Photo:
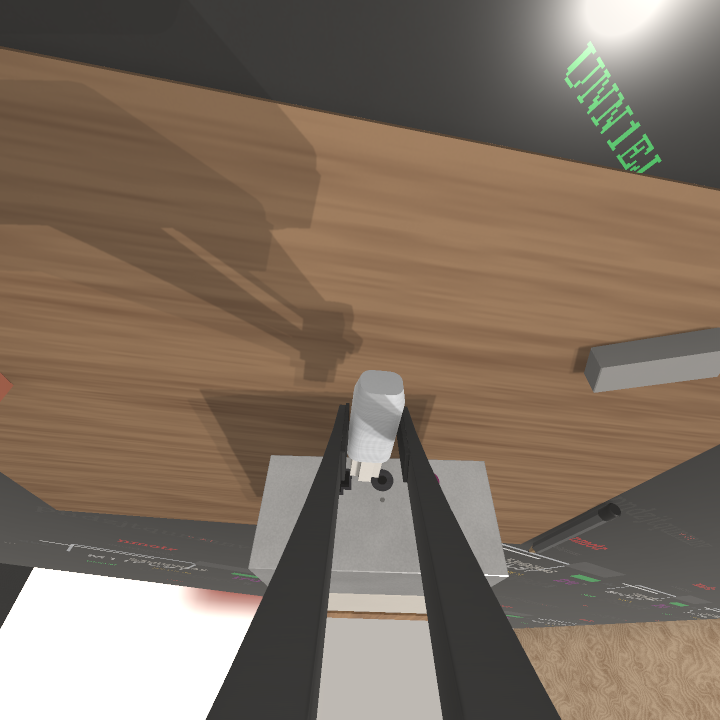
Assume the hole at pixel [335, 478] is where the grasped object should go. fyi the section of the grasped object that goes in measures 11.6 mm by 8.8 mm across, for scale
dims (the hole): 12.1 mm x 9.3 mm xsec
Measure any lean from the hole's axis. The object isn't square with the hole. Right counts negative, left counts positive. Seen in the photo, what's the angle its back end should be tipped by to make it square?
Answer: 6.0°
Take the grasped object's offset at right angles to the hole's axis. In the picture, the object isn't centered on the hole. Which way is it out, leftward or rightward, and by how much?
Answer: Rightward, 12 mm
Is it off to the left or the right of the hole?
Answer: right
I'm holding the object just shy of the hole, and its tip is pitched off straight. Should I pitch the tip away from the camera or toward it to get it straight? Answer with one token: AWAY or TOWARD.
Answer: AWAY
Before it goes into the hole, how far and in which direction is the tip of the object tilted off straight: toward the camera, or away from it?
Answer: 8.5° toward the camera
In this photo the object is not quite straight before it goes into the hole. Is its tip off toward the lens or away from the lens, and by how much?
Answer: Toward the lens, 8.5°
